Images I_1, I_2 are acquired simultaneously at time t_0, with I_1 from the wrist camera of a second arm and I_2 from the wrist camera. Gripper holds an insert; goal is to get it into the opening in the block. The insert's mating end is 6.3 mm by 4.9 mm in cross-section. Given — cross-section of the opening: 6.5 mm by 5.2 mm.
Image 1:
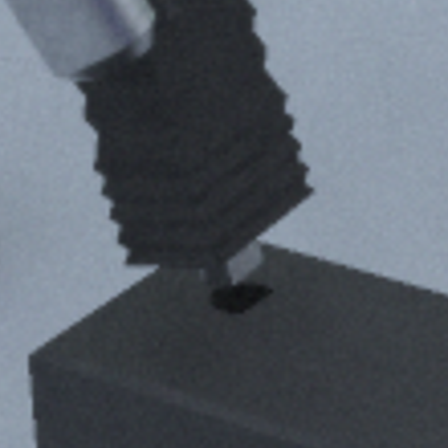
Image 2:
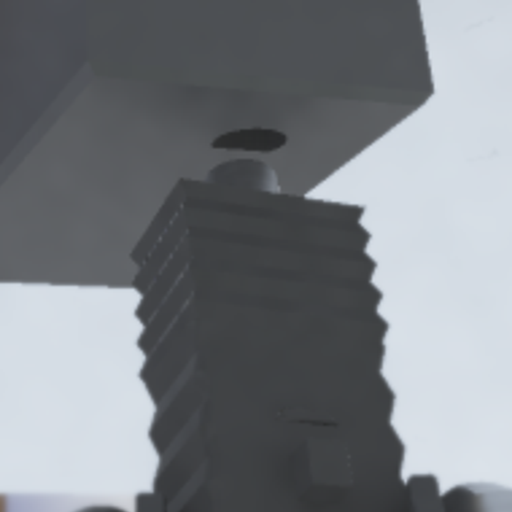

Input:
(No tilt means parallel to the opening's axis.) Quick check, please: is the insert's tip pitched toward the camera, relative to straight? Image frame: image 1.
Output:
Yes

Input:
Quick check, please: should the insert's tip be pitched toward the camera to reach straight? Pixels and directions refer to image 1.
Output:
No

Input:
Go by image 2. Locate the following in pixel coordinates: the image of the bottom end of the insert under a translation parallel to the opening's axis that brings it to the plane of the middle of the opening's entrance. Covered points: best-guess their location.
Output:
(236, 141)

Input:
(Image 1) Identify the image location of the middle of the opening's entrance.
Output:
(242, 297)

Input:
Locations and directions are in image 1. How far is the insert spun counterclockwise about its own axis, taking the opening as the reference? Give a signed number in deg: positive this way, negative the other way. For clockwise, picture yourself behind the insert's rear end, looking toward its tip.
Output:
-1

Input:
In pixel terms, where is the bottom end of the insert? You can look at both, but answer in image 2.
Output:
(239, 179)

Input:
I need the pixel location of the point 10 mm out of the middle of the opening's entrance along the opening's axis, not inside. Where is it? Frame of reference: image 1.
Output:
(238, 205)

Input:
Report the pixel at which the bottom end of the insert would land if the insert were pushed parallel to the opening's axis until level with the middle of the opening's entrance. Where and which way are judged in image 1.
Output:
(235, 303)

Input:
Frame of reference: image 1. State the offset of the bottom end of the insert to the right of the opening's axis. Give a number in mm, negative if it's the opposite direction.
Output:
-0.6

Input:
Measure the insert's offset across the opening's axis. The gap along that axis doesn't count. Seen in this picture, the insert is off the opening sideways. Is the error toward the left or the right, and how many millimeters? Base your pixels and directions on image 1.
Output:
Toward the left, 0.6 mm

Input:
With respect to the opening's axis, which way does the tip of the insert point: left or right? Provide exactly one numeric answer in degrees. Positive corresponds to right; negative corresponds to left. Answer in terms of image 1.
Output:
13

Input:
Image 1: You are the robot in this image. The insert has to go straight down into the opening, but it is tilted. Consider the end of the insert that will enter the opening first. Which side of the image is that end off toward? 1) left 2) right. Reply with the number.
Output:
2

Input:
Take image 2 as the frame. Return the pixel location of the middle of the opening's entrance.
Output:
(249, 142)

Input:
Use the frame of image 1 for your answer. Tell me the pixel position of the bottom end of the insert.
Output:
(234, 273)

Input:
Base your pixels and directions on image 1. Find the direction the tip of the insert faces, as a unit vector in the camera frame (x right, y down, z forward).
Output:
[0.26, 0.86, 0.43]

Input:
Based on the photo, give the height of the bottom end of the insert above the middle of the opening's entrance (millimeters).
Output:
3.3 mm

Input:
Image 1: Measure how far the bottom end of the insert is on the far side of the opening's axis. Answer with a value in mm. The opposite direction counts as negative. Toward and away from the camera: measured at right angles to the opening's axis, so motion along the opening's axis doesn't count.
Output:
-1.0

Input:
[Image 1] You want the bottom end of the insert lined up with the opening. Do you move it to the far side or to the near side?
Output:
Far side

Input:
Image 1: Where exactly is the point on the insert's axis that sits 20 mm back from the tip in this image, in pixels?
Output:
(176, 84)

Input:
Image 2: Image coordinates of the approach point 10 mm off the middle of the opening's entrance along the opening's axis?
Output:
(261, 260)
